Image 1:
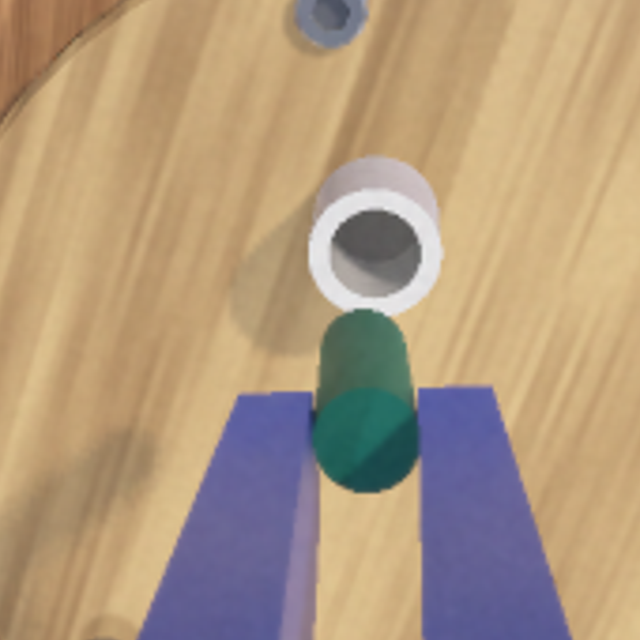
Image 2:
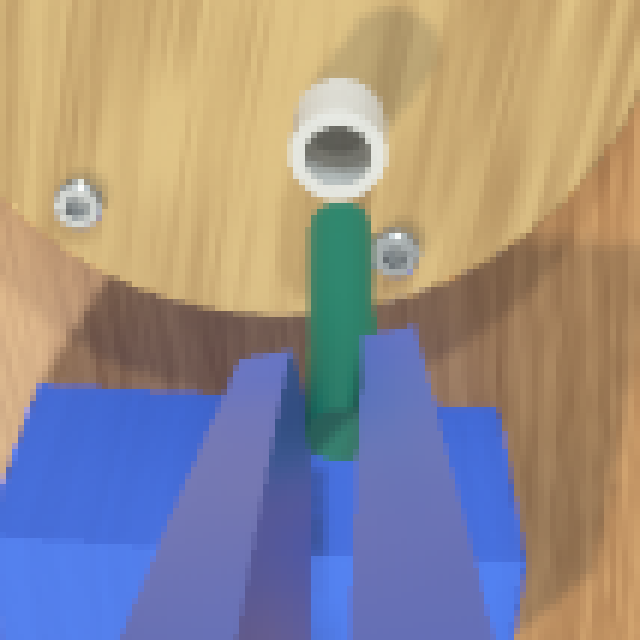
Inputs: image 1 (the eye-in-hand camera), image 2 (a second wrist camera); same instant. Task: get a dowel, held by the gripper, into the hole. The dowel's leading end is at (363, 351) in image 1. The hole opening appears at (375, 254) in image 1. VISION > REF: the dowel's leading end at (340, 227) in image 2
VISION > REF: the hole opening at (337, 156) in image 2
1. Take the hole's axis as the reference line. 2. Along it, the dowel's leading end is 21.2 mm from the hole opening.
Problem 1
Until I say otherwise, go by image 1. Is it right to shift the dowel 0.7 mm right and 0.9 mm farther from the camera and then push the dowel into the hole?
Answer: Not yet. That move goes the wrong way. Swing the dowel's rear end 10° farther from the camera, pivoting on its tip. Move the dowel 0.7 mm right and 0.9 mm closer to the camera. Then slide it straight in.
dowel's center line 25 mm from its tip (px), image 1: (366, 423)
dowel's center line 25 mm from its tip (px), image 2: (342, 396)
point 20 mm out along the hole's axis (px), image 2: (335, 231)
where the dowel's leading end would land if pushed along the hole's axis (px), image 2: (342, 147)
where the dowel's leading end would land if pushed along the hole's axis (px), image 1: (366, 264)

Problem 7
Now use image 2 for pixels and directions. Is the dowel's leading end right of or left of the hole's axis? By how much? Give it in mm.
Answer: right, 0.5 mm
